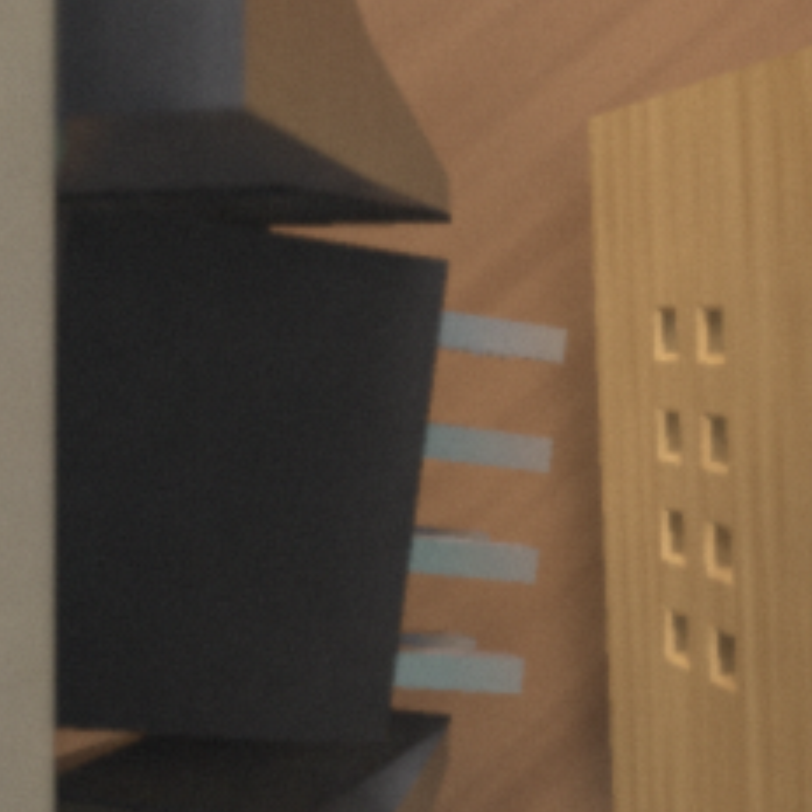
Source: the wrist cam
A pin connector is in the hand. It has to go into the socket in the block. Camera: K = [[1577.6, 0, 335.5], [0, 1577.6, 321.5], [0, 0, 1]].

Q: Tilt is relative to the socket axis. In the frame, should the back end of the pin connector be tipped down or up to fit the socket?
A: down
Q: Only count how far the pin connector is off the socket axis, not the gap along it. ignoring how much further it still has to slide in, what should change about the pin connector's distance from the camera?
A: make it closer
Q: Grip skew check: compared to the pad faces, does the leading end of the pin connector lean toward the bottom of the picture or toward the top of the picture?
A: down
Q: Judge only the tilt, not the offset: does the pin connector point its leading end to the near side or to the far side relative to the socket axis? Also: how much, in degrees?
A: far side, 10°
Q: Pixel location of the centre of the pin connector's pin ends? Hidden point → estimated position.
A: [510, 502]
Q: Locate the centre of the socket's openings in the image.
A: [692, 491]
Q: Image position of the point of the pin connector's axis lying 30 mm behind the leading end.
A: [122, 460]
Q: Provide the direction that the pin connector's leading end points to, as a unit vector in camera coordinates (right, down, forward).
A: [0.93, 0.14, 0.35]
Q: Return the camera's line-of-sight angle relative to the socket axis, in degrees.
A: 65°
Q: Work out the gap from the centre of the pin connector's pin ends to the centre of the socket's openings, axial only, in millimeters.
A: 14 mm
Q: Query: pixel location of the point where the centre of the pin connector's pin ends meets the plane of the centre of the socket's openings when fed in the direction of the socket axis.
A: [685, 490]
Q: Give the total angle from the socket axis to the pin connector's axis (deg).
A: 13°
